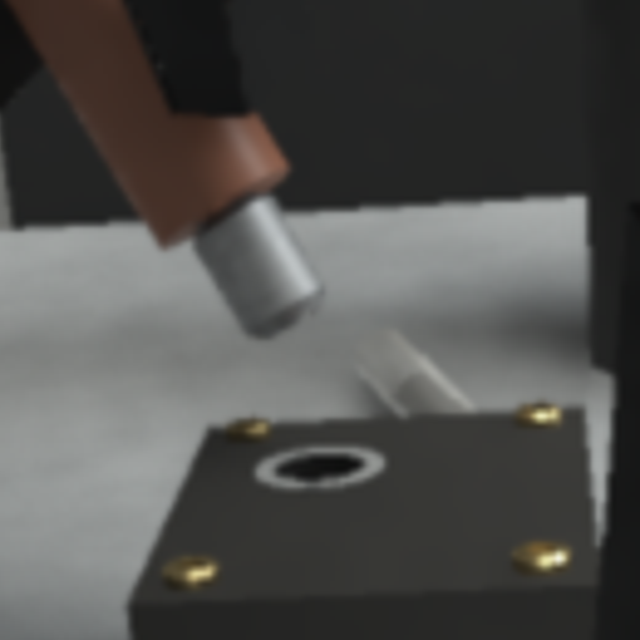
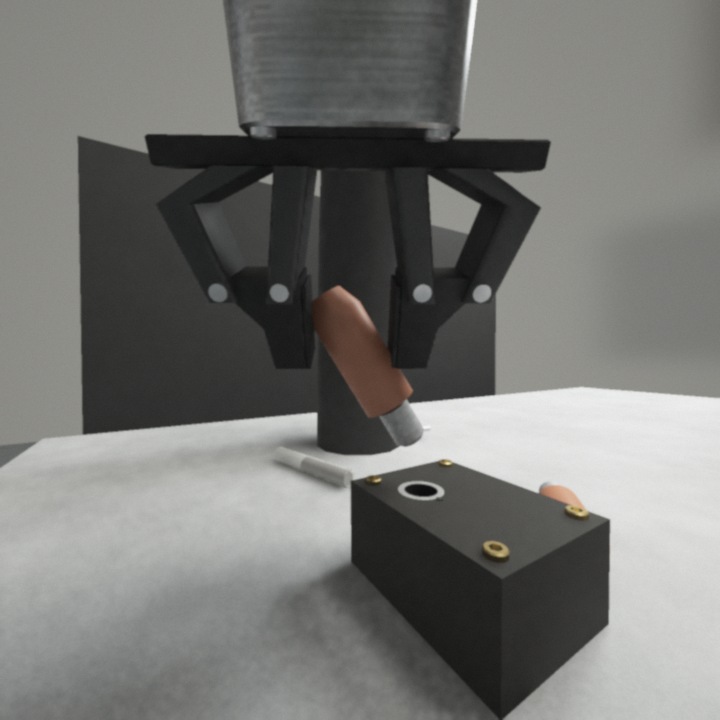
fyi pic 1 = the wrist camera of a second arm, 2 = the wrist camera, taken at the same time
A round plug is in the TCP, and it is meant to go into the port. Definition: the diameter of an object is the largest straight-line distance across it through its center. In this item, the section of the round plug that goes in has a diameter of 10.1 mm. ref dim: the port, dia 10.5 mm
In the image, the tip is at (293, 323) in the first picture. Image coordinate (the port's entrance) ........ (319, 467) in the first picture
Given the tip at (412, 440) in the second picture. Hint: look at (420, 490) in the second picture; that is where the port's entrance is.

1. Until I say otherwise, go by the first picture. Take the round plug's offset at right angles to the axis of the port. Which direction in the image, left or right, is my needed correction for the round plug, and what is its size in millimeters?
Right, 2 mm
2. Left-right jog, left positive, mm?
-2 mm
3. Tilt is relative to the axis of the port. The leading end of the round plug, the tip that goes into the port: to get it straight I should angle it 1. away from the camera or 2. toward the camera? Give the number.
1
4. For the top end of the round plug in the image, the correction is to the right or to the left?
right
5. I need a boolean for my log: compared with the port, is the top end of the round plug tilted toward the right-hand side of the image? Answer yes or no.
no
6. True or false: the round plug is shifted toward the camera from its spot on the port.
False
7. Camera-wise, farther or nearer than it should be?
Farther
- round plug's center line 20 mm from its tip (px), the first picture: (195, 160)
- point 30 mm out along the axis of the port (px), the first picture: (297, 190)
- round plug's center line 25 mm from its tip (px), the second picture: (371, 372)
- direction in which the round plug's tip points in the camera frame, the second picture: [0.52, 0.85, 0.09]
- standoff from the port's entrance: 16 mm
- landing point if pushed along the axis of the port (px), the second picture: (412, 489)
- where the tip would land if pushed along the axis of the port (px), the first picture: (304, 462)
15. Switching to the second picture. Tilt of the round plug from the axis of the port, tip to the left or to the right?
right
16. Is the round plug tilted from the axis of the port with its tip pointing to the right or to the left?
right
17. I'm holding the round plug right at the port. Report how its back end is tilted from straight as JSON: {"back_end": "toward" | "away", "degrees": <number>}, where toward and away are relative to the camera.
{"back_end": "toward", "degrees": 10}
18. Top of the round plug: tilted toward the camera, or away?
Toward
